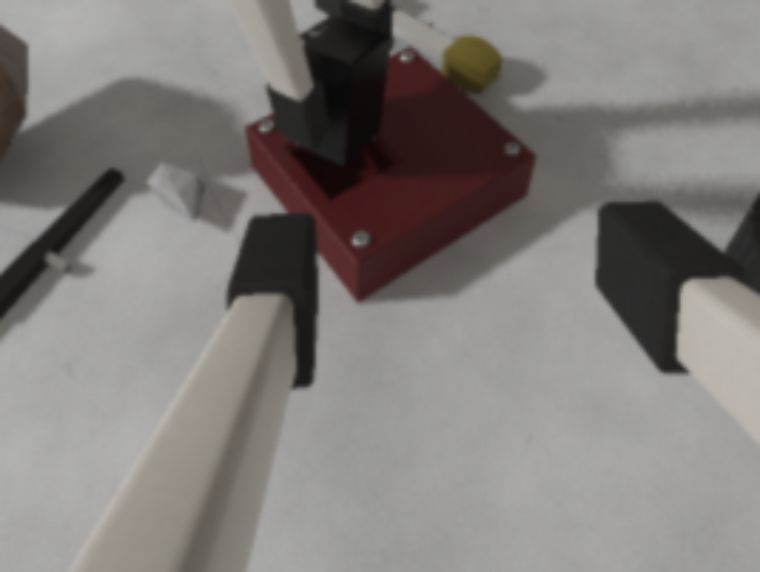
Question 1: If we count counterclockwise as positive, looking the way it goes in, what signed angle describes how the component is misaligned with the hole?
22.7°

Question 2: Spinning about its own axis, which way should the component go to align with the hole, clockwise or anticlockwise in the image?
It should go clockwise.

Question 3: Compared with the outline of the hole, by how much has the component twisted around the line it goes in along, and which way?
Anticlockwise, 22.7°.

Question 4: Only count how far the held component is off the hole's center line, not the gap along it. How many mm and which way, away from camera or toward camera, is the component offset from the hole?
4 mm away from the camera.

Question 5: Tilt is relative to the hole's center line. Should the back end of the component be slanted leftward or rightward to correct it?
It should be slanted leftward.

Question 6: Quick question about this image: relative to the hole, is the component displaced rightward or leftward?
It's displaced leftward.

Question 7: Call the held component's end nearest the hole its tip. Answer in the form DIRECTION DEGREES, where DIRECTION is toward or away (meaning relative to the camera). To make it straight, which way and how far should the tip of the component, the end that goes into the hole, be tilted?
away 12.2

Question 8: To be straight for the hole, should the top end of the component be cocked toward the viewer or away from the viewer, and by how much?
Toward the viewer, 12.2°
